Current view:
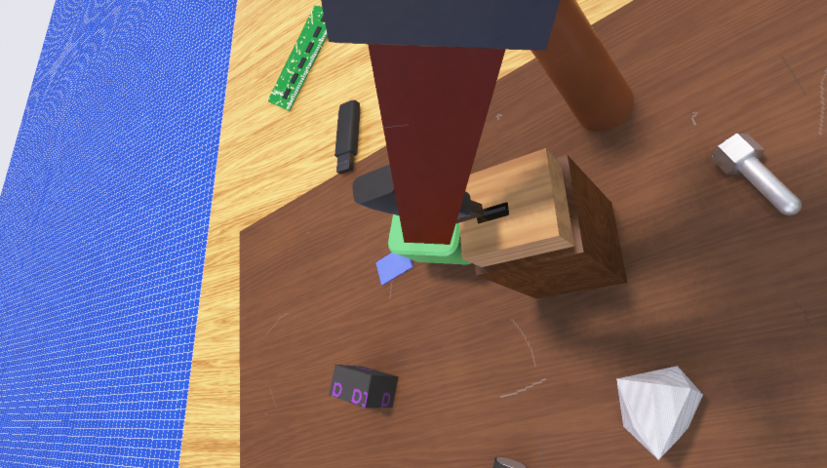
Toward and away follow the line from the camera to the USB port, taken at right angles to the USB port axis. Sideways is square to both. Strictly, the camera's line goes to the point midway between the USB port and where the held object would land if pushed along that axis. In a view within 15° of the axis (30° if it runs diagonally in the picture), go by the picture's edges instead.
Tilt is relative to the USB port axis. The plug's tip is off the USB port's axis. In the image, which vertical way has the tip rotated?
Up
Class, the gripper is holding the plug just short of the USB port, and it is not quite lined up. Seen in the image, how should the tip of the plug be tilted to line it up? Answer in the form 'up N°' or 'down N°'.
down 6°
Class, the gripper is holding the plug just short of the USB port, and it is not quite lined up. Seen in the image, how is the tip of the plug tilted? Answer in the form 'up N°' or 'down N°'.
up 6°
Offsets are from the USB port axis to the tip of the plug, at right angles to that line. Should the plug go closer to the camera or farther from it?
Closer
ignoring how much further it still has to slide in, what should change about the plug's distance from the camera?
make it closer
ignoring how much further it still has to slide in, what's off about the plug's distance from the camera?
it's too far
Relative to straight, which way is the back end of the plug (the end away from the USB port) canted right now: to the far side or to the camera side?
Camera side
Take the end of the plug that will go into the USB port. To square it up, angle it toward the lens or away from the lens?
Toward the lens
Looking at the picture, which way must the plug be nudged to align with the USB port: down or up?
Up
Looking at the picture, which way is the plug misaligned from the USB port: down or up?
Down
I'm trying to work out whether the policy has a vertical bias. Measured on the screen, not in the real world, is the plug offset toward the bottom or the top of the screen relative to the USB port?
Bottom
